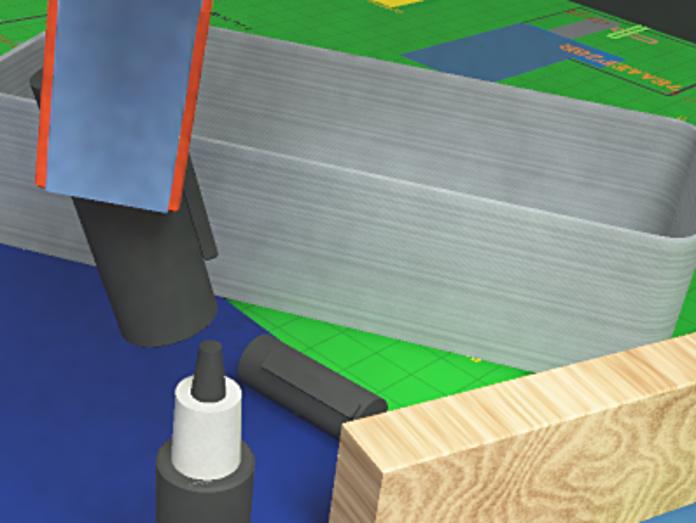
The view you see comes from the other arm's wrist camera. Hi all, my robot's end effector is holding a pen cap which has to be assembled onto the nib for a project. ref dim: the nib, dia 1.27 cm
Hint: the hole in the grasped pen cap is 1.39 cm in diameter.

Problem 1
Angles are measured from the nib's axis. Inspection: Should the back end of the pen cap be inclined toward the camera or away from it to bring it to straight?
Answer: The back end should be inclined 2° toward the camera.

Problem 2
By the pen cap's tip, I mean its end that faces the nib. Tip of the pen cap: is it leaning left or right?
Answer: Right.

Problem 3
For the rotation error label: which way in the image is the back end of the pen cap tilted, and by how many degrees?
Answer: Left, 17°

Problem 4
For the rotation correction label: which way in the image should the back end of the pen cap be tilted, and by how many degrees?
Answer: Right, 17°

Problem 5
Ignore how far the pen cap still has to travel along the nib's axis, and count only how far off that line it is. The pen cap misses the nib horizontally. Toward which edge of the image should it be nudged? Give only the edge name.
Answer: right
